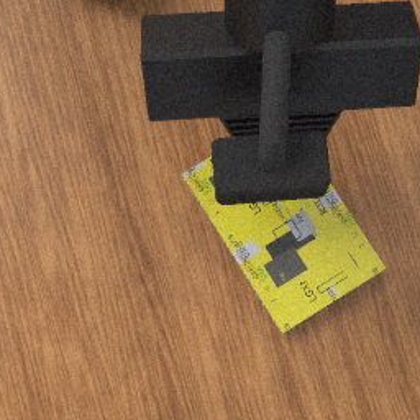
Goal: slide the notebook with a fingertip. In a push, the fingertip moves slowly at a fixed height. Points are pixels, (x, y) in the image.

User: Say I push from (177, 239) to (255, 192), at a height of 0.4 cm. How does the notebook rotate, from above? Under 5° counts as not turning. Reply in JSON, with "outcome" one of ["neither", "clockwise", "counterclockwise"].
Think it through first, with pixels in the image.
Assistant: In the image, it goes mostly right.
The center of mass is at (283, 222).
The push's line passes above the center of mass.
Pushing right, above the center of mass, turns it clockwise.
Answer: {"outcome": "clockwise"}
